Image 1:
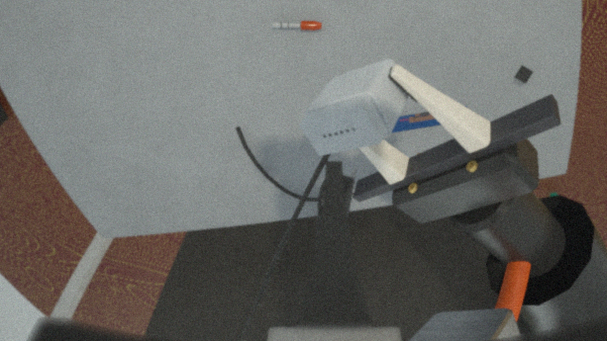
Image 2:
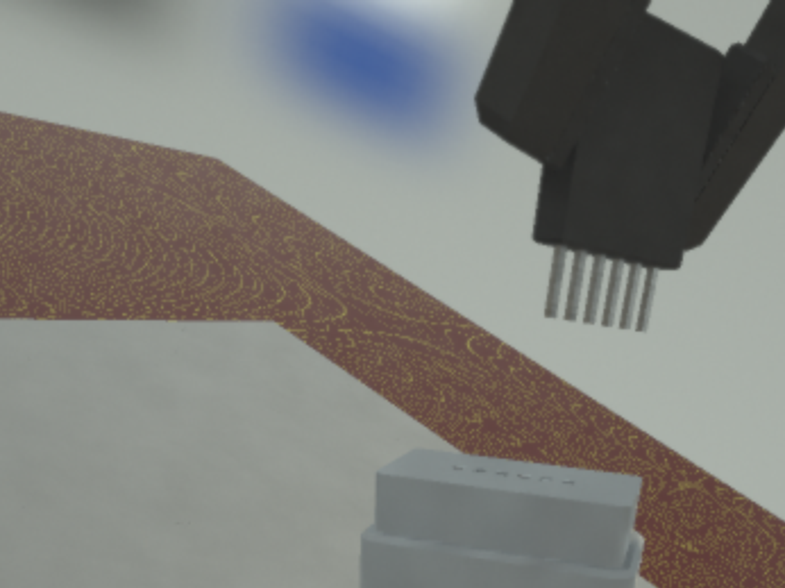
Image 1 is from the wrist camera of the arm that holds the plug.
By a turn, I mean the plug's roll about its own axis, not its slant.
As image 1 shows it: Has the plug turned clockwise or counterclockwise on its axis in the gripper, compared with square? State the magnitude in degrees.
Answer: clockwise, 7.8°

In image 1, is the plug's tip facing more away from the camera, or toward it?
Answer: away
